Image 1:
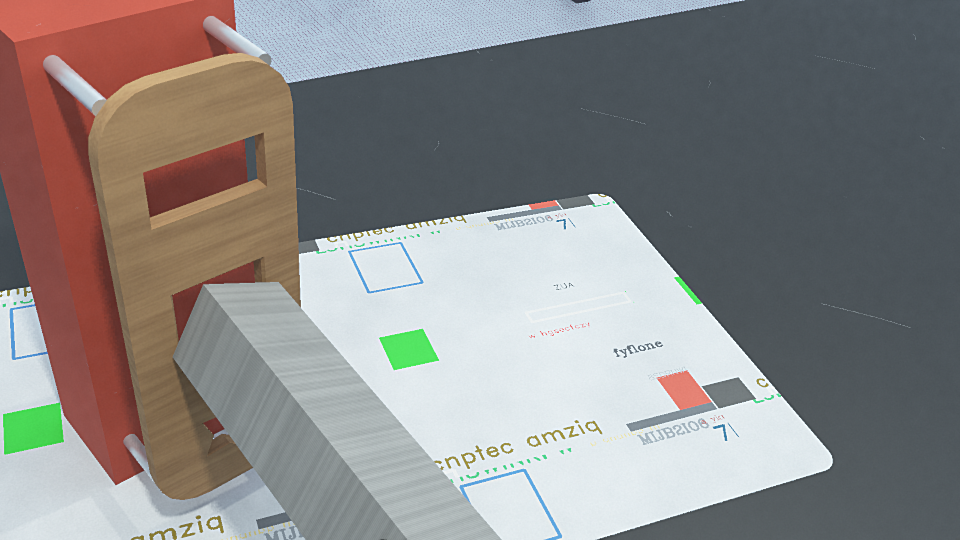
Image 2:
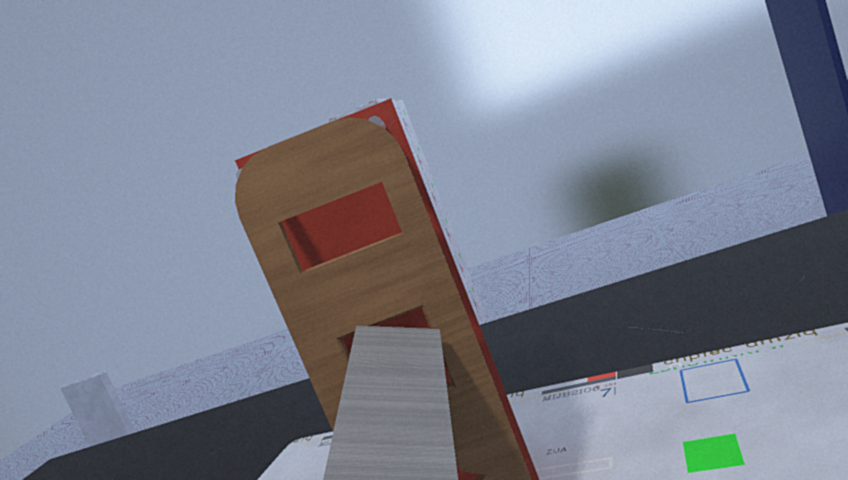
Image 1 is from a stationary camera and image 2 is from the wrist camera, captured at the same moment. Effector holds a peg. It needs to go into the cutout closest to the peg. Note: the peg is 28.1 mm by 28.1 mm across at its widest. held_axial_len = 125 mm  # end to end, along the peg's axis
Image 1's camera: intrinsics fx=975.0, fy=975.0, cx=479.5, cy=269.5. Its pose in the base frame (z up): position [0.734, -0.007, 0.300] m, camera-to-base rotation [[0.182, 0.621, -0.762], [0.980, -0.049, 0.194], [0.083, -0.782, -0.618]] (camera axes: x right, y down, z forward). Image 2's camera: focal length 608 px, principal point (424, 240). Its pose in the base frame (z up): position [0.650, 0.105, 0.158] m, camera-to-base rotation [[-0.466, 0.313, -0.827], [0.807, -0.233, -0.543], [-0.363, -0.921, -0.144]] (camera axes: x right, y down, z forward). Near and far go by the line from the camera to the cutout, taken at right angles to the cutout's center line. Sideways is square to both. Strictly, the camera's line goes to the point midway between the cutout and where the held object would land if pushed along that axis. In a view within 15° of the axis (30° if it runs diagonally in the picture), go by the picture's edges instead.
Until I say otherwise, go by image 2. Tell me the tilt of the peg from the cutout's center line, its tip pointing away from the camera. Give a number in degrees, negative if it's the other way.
-6
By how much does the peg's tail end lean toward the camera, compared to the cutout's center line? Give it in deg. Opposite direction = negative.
-6
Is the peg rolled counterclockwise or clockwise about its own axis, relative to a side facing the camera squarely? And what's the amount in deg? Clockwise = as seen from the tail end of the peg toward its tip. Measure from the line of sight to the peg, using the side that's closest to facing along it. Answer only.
0 degrees
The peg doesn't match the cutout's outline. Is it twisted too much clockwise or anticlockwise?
clockwise
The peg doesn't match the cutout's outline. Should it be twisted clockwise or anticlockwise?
anticlockwise
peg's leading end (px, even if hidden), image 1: (225, 317)
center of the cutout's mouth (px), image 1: (223, 314)
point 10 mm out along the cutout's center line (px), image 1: (239, 331)
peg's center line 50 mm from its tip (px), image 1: (310, 424)
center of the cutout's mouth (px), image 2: (396, 363)
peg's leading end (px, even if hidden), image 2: (396, 364)
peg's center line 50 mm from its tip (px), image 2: (392, 449)
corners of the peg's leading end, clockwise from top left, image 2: (358, 326), (437, 329), (433, 401), (356, 398)
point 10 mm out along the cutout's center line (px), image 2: (396, 373)
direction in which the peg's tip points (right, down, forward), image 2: [-0.02, -0.25, 0.97]
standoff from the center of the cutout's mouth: 1.7 mm
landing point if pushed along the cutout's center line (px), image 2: (396, 363)
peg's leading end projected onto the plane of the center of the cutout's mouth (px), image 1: (222, 315)
